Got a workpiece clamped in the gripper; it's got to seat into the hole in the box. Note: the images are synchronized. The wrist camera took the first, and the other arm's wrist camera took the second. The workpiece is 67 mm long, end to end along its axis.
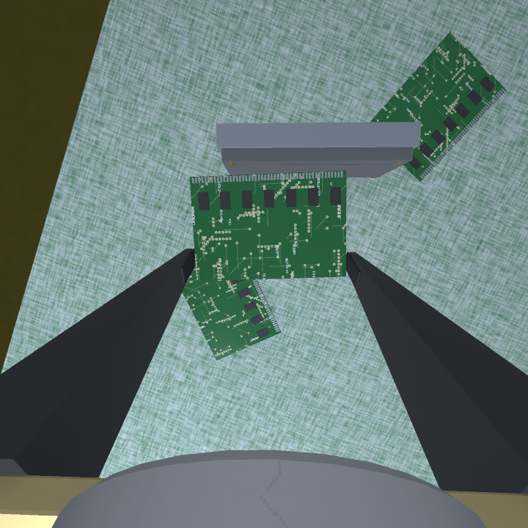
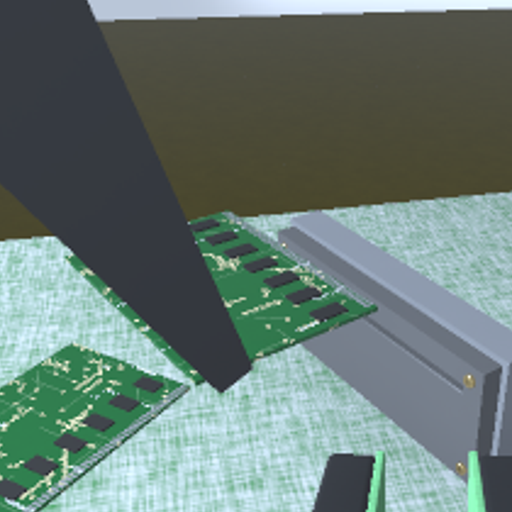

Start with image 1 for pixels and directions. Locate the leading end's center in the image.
(267, 174)
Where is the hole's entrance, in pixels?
(316, 165)
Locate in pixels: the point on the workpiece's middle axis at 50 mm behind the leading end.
(270, 252)
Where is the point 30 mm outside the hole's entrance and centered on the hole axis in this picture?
(316, 209)
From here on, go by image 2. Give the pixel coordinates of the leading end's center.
(295, 255)
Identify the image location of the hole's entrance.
(370, 322)
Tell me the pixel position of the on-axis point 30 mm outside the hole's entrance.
(300, 350)
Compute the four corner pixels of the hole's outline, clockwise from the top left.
(298, 267), (458, 383), (458, 390), (299, 273)
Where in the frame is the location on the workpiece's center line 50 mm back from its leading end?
(172, 297)
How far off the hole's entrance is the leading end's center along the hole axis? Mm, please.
9.2 mm
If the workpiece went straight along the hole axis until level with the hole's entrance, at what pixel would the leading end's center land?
(316, 248)
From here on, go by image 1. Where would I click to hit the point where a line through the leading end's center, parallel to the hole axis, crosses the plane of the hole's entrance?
(267, 158)
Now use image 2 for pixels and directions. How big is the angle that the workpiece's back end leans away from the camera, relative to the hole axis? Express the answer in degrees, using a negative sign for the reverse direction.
-1
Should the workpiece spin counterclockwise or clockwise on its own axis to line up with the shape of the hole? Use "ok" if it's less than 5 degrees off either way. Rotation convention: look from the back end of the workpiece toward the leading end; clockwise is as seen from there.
ok
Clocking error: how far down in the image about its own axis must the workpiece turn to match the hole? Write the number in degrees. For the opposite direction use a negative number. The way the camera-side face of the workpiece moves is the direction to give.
1
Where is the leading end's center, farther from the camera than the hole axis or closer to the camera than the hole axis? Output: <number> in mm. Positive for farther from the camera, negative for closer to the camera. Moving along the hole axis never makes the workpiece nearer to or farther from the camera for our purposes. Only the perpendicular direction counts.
19.4
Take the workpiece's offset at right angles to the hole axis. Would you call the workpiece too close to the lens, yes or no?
No
